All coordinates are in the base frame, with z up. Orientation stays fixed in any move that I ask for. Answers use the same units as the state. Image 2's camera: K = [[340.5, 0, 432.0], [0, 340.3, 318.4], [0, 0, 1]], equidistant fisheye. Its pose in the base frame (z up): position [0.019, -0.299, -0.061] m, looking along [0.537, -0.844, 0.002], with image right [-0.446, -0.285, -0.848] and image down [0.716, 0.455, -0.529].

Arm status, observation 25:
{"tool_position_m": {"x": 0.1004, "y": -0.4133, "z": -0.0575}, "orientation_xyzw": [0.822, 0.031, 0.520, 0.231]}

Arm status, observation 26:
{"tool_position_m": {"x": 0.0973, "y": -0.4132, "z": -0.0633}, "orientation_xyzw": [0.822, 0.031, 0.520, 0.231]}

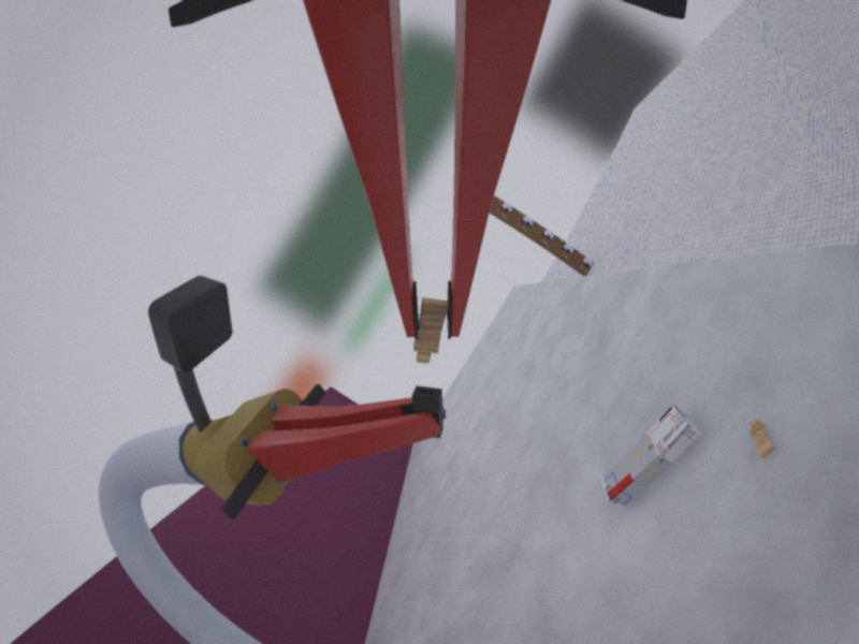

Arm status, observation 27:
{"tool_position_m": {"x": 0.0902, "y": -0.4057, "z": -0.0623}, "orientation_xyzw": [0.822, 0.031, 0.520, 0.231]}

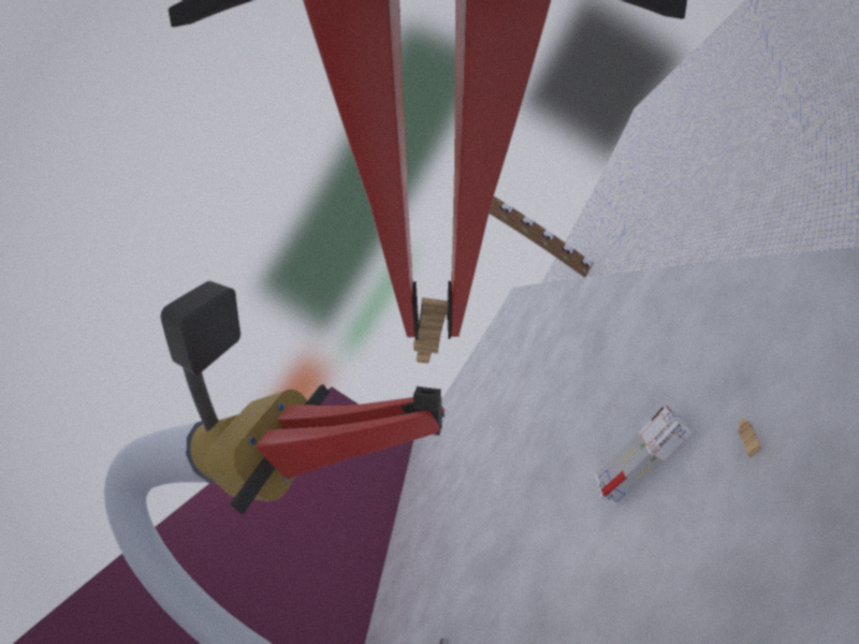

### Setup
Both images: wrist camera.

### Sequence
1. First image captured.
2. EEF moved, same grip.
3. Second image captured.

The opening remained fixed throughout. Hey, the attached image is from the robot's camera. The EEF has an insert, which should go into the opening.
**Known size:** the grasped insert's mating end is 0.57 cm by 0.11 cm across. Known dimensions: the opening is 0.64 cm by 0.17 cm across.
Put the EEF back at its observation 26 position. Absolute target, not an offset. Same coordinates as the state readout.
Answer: {"x": 0.0973, "y": -0.4132, "z": -0.0633}
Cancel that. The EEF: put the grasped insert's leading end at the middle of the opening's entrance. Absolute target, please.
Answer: {"x": 0.1059, "y": -0.4089, "z": -0.0713}
